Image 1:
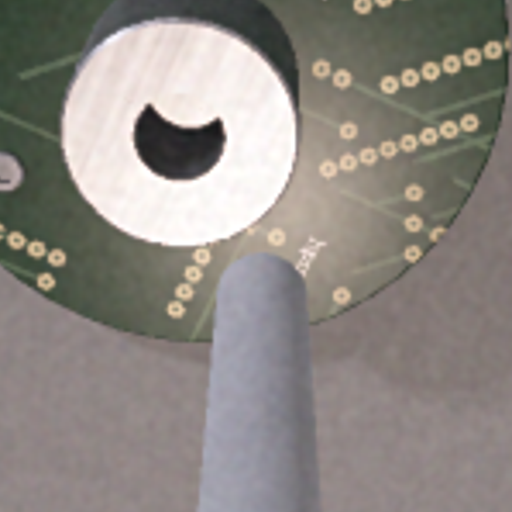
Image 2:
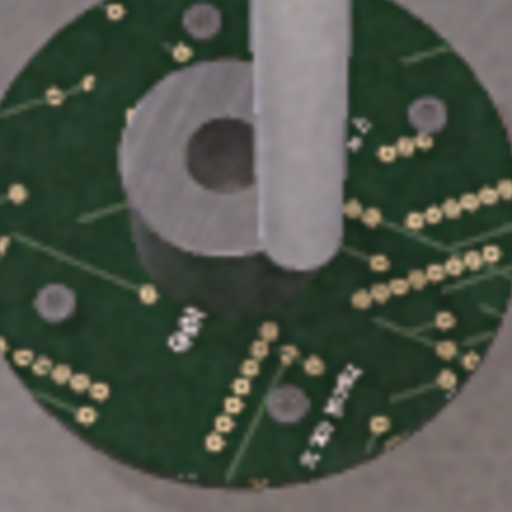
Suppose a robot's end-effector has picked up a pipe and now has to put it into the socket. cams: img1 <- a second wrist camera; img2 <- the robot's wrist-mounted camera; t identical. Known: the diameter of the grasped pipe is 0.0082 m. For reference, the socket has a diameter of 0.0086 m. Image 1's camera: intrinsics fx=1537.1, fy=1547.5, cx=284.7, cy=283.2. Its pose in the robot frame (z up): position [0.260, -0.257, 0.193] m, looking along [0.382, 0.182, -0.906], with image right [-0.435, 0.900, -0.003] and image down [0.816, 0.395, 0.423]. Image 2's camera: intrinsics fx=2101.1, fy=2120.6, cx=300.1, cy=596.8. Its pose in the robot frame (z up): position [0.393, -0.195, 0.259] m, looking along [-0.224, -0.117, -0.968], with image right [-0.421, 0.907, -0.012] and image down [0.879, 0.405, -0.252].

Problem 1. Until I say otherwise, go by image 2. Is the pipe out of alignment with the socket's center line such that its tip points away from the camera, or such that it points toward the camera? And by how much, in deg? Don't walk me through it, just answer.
Toward, 4.5 degrees
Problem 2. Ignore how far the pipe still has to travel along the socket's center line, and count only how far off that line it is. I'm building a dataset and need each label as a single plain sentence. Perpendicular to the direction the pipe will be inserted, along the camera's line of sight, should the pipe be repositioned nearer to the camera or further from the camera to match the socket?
It should be repositioned further from the camera.
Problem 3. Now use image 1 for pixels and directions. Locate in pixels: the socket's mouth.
(179, 137)
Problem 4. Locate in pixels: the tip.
(262, 295)
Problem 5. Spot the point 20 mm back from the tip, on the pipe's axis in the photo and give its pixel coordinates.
(261, 387)
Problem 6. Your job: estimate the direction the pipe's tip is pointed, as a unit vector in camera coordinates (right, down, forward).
[-0.01, -0.35, 0.94]
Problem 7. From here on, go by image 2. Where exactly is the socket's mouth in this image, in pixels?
(226, 155)
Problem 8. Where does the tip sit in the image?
(300, 232)
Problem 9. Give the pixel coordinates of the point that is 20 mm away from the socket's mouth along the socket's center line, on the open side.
(216, 58)
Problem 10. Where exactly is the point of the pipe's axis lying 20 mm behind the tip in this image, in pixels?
(300, 121)
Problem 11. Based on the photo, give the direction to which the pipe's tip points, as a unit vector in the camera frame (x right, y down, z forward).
[0.00, 0.33, 0.94]
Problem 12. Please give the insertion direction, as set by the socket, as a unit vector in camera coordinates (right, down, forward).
[0.01, 0.25, 0.97]
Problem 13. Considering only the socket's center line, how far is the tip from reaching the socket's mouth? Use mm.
8 mm
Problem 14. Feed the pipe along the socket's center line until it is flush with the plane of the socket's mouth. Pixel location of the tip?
(301, 264)
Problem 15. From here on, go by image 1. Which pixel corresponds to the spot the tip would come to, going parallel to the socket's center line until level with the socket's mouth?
(263, 260)
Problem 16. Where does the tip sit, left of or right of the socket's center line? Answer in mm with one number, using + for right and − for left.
9
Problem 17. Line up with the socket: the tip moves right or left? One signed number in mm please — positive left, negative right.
9
